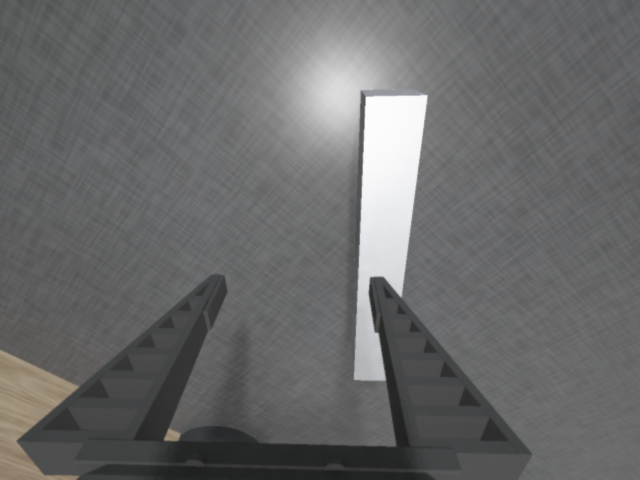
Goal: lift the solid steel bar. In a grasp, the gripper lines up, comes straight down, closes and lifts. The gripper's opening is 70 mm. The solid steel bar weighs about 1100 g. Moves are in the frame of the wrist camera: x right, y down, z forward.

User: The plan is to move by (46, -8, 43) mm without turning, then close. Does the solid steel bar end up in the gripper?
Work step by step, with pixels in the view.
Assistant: Open fingertips: (319, 261) and (432, 263)
Their height above the table: 12 mm
Way in: clear.
The fingers overlap it by 17 mm from their tips.
Width at the pads: 26 mm
Once gripped, the pads press on it head-on.
Weight: about 1100 g
Center of mass: (378, 259), 4 mm horizontally from the middle of where it's gripped
The pads can hold that.
Answer: Yes
